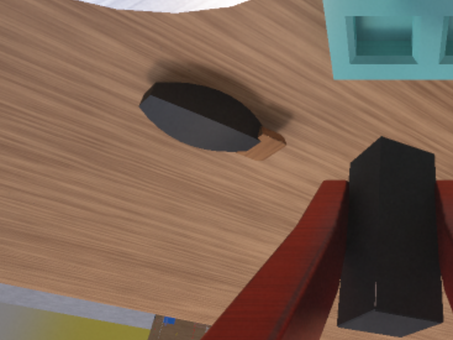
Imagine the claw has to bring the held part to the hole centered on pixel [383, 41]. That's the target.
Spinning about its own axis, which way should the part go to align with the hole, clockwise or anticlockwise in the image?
It should go anticlockwise.
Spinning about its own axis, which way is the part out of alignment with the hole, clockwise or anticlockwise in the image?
It's out clockwise.
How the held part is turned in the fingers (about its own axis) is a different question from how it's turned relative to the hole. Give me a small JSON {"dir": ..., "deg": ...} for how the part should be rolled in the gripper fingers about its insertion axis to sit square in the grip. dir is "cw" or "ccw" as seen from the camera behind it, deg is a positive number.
{"dir": "ccw", "deg": 32}
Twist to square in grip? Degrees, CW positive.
-32°
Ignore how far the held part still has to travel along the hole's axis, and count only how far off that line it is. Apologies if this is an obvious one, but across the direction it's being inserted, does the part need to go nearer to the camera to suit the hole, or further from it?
nearer
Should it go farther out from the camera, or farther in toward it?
Farther in toward the camera, 14 mm.
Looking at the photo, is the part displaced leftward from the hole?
No
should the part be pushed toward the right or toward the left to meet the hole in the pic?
toward the left
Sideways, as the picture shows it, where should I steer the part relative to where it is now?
Further left
